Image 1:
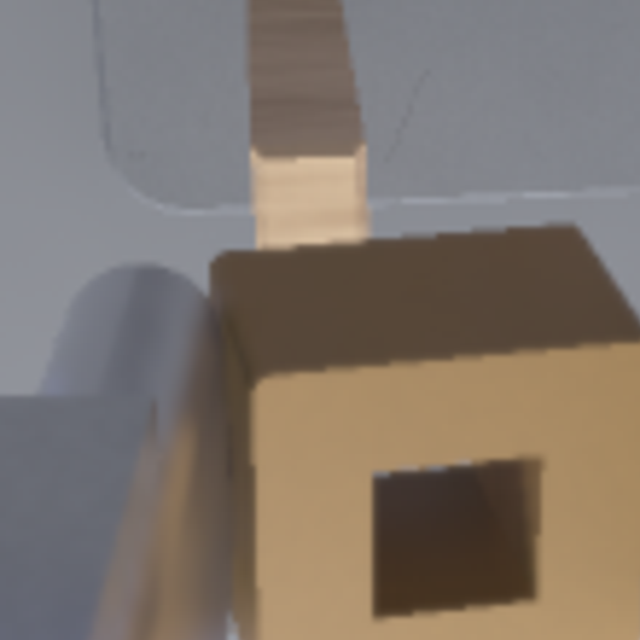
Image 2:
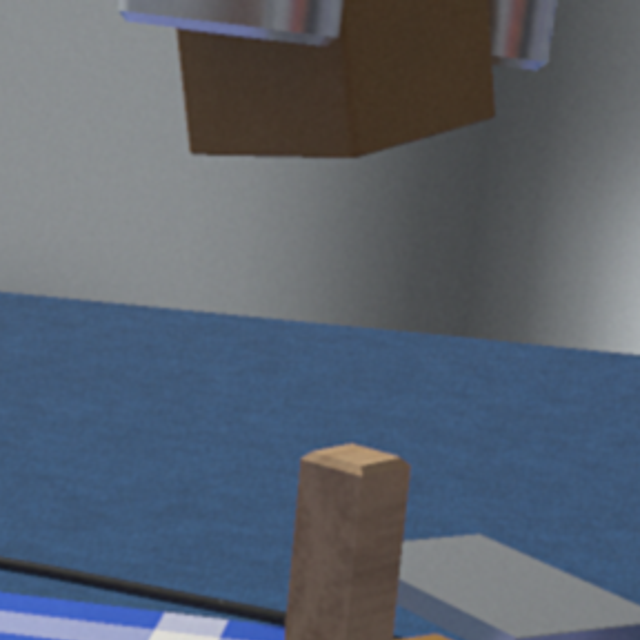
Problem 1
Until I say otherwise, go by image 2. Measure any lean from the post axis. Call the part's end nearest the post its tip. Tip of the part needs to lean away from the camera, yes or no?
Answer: No
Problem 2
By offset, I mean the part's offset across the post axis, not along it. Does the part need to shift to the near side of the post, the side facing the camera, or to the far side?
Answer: far
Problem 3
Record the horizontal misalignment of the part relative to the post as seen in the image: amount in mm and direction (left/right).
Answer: 4 mm left
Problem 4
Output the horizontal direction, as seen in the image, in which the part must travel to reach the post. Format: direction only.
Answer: right
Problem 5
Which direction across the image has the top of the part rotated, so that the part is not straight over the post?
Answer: Left
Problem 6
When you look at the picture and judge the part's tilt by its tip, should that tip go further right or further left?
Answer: The tip should go further left.
